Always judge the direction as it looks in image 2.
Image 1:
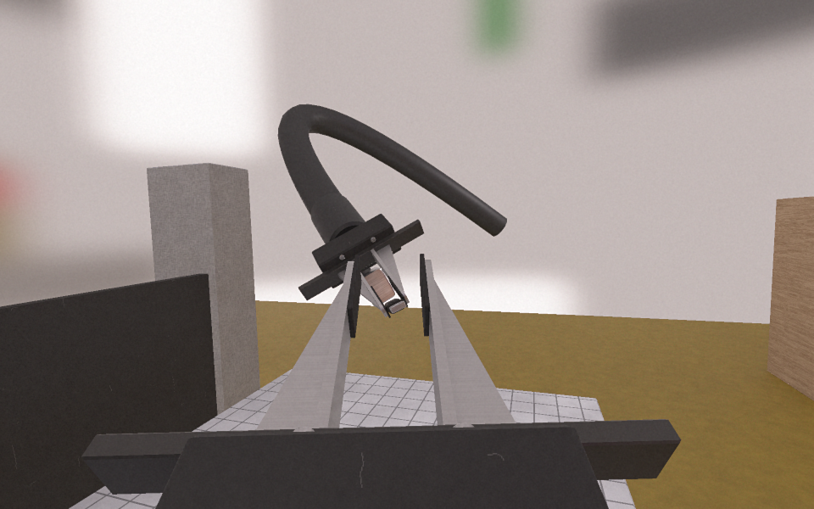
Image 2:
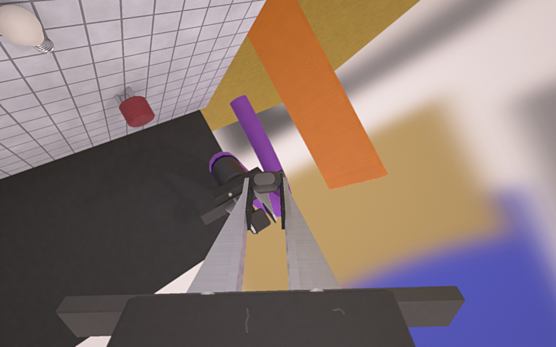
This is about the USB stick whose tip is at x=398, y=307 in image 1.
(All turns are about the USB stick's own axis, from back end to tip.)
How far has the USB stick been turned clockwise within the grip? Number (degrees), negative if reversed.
-4
